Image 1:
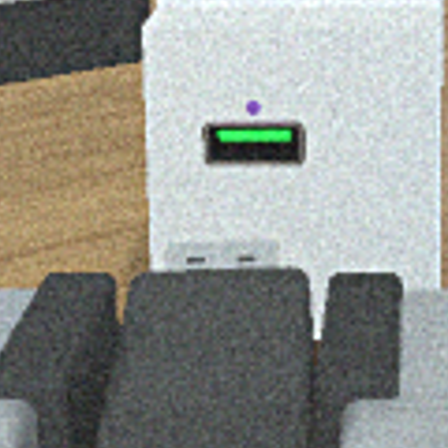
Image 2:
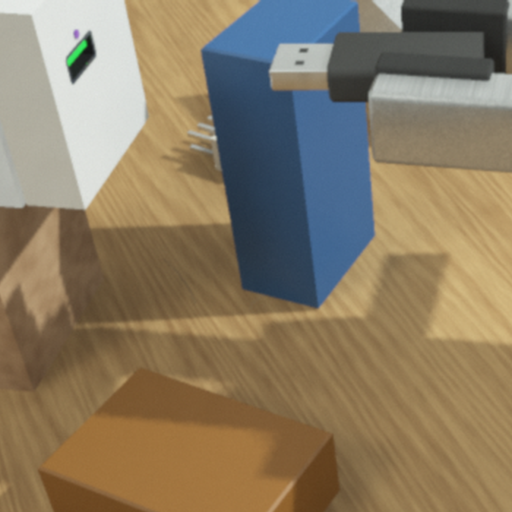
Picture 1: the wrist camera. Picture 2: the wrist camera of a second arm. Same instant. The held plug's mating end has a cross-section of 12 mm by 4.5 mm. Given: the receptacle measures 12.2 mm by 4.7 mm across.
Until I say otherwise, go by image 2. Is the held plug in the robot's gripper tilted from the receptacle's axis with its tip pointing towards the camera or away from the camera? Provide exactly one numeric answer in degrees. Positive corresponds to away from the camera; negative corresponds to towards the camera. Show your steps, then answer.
If it were straight, the held plug would be seen about 73° from end-on
It's seen about 78° from end-on
Its back end leans 78 - 73 = 5° away from the camera, so its tip points towards the camera
Final answer: -5
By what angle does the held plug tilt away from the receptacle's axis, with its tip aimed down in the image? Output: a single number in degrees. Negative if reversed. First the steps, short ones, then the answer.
Tip at [275, 66]
10 mm back along its center line: [323, 66]
If it were straight, that would be at [322, 69]
The difference has a component of 3.2 px up in the image
At about 5.01 px/mm, that's 3.2 / 5.01 = 0.6 mm
Its back end leans asin(0.6 / 10) = 3° that way, so its tip points down in the image
Final answer: 3
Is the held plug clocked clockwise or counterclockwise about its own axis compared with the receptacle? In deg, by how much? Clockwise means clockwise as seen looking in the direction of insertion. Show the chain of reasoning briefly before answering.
Across its tip, its midline runs from [274, 56] to [277, 76]
Matched to the receptacle, that would run from [274, 56] to [277, 76]
So it's rolled about 0°
Final answer: 0 degrees
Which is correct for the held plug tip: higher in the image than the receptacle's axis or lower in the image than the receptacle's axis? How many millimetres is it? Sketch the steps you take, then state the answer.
Tip at [275, 66], receptacle at [81, 56]
Gap along the axis ≈ 41.4 mm
Pushed straight in, it lands at [83, 54]
Its miss has a component of 2.5 px up in the image
Scale that way ≈ 4.93 px/mm
Offset = 2.5 / 4.93 = 0.5 mm
Final answer: 0.5 mm higher
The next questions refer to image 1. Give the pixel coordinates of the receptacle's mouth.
[254, 143]
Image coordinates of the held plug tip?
[223, 260]
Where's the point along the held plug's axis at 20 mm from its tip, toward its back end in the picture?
[218, 335]
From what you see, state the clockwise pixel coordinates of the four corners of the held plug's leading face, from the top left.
[167, 242], [278, 239], [278, 277], [168, 282]
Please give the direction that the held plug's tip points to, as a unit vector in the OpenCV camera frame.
[-0.10, -0.18, 0.98]
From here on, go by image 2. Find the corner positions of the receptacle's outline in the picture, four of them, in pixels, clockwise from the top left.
[90, 33], [95, 53], [72, 81], [66, 60]
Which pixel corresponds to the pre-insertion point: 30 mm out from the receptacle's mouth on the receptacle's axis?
[220, 65]
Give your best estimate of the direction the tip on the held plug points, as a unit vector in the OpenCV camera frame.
[-1.00, -0.01, 0.04]
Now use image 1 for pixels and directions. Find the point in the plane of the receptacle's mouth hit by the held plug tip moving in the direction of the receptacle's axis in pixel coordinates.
[261, 143]
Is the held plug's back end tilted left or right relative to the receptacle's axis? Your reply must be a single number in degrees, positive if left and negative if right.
-5
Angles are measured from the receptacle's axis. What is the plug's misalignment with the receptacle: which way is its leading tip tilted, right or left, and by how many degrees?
Left, 5 degrees
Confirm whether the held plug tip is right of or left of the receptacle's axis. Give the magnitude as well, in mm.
0.9 mm right
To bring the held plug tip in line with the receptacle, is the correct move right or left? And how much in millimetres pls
0.9 mm left
